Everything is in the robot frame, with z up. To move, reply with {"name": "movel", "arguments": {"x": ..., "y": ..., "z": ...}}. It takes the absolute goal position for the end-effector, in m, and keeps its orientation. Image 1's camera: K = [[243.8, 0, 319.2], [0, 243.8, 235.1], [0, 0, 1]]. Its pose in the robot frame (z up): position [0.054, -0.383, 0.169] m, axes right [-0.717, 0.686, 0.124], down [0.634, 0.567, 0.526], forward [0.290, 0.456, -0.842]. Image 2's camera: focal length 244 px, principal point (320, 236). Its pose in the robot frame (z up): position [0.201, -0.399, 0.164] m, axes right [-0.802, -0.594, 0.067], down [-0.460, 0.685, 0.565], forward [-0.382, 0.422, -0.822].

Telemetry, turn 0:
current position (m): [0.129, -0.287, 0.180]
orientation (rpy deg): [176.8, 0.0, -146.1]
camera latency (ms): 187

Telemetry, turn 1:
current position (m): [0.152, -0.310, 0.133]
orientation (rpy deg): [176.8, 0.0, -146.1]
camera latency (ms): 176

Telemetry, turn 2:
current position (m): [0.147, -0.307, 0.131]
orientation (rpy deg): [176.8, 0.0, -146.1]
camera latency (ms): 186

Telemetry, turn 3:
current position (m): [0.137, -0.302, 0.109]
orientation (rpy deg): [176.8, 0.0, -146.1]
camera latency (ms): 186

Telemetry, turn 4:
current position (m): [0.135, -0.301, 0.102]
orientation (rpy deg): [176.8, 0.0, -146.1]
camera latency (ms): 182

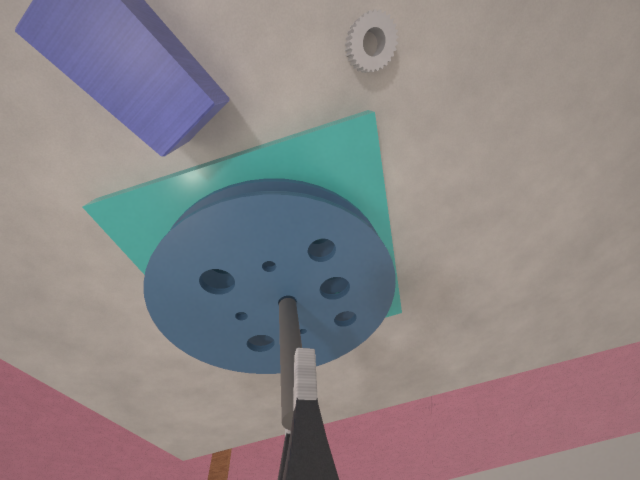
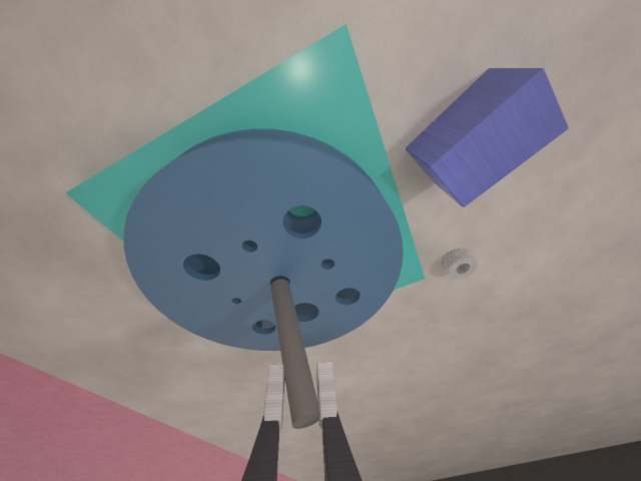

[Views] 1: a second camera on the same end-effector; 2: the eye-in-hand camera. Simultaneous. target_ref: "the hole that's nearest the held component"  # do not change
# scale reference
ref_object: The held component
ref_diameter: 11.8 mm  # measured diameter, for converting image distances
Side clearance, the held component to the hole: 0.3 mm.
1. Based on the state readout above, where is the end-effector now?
[0.135, -0.301, 0.102]
